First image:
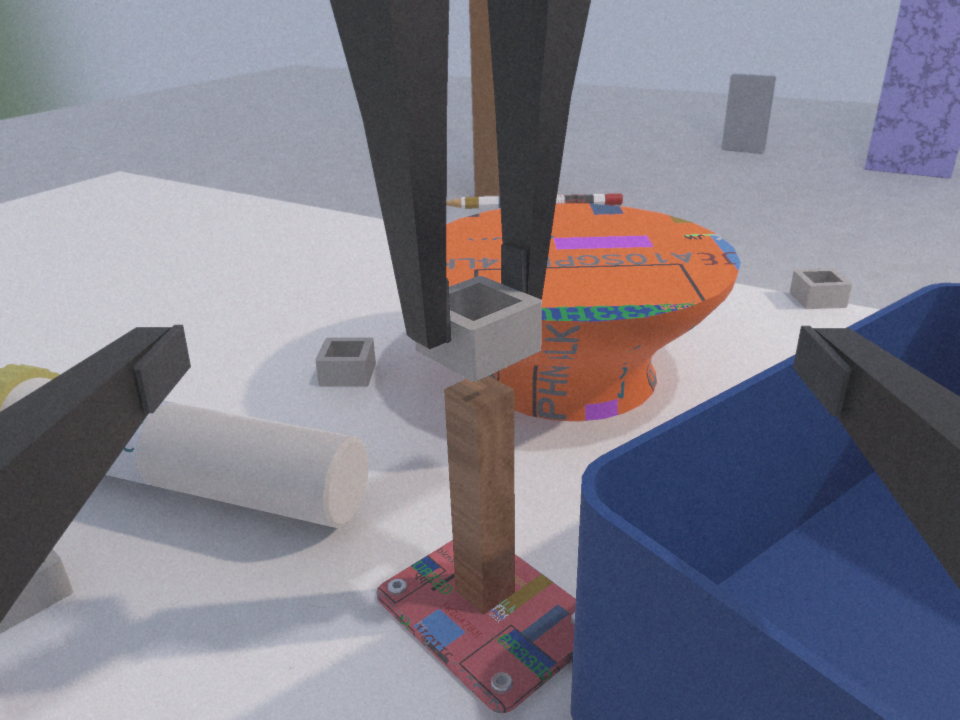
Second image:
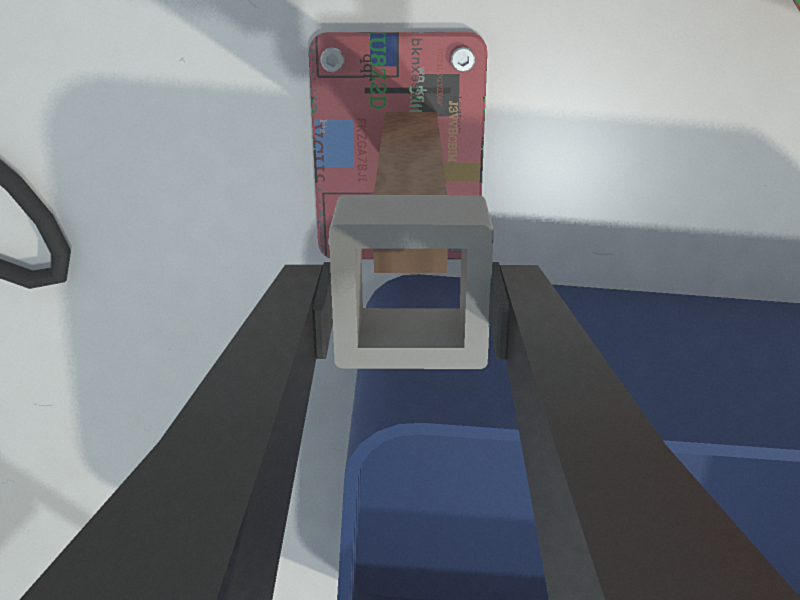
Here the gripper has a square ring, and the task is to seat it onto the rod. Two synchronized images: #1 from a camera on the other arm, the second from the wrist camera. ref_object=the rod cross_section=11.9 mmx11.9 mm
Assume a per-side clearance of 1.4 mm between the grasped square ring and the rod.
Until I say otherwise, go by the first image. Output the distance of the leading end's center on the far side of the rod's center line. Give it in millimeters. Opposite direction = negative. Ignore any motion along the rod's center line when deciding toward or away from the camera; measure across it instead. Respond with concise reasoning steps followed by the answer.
The first image: leading end at [478, 350], rod at [479, 389]
The second image: leading end at [411, 263], rod at [410, 238]
Let g be the gap along the axis, d the offset away from the first image's camera, and s the offset to the right in the first image
s ≈ 0.1 mm
In the first image it looks 9.0 mm out along the axis: 0.86 g + 0.51 d = 9.0
In the second image it looks 3.6 mm out along the axis: 0.35 g - 0.71 d + 0.61 s = 3.6
Solving: g = 10.4 mm, d = 0.1 mm
Final answer: 0.1
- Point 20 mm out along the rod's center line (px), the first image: [476, 313]
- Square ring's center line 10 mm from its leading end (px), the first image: [476, 311]
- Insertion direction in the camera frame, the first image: [0.03, 0.88, 0.48]
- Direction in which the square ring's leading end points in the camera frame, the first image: [0.03, 0.88, 0.48]
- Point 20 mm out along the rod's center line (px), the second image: [410, 290]
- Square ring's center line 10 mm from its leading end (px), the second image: [411, 291]
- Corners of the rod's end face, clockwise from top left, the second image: [372, 203], [448, 203], [446, 273], [373, 272]
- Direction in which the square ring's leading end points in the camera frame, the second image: [0.02, -0.42, 0.91]
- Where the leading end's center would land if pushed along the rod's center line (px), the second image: [411, 238]
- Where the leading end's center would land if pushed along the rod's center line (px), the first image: [479, 389]
